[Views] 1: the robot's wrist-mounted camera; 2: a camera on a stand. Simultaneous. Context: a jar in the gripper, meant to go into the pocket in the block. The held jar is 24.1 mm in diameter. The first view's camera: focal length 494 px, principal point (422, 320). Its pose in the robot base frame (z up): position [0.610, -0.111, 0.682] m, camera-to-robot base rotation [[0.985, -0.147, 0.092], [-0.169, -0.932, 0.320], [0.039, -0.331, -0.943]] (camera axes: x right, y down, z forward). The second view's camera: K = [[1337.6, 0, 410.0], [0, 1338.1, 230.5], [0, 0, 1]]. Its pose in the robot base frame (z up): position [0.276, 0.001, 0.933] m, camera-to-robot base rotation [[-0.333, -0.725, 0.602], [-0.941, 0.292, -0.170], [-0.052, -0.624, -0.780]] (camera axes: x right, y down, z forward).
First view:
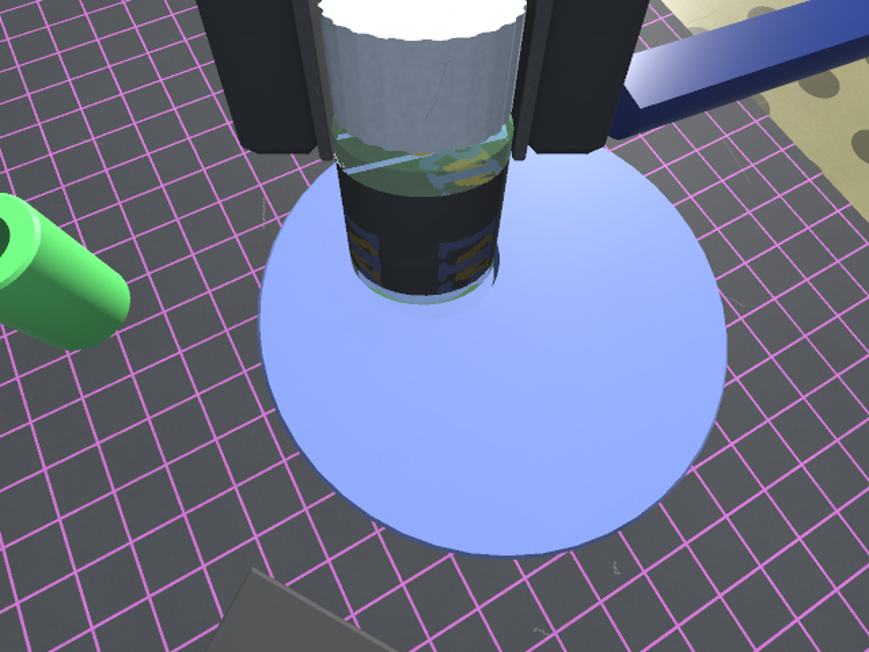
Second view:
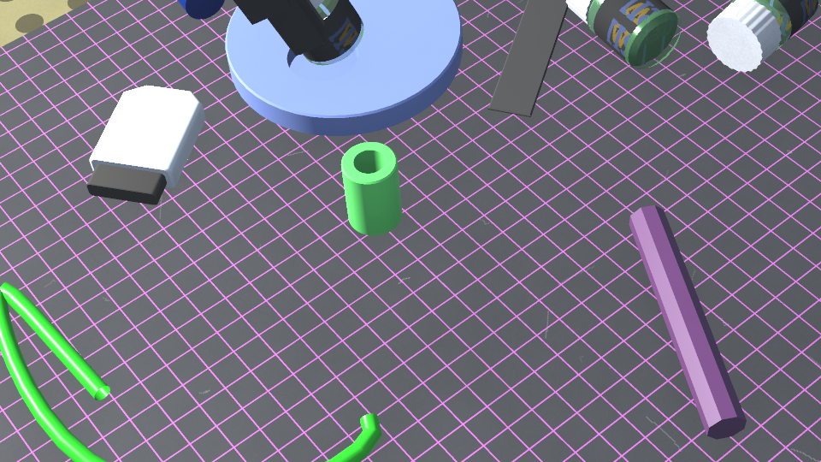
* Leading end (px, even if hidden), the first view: (422, 260)
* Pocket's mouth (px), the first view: (432, 255)
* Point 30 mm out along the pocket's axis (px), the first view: (445, 152)
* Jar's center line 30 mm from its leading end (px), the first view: (422, 83)
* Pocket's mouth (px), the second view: (322, 55)
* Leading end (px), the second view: (335, 41)
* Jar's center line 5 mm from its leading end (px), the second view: (329, 32)
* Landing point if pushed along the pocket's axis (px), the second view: (337, 57)
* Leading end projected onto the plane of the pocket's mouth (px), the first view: (420, 279)
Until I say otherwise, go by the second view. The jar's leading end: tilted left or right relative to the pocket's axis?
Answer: Right
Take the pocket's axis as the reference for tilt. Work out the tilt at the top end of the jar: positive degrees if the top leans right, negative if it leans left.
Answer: -20.4°
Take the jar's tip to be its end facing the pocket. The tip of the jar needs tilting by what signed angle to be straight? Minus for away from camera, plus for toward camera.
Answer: +3.1°
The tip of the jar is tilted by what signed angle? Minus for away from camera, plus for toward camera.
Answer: -3.1°
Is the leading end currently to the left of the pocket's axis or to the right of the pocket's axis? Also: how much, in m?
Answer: Right, 0.0052 m
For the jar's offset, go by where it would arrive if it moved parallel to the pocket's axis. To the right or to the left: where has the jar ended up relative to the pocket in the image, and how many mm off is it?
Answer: To the right, 5.2 mm
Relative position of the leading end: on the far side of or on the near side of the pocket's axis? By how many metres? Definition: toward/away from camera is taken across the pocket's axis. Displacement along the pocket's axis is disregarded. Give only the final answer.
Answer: Near side, 0.0020 m
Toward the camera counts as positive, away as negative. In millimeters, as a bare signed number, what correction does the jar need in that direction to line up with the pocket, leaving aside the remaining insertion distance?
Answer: -2.0
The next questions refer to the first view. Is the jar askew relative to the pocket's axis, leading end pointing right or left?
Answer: Right
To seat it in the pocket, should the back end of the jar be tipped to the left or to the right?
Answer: right
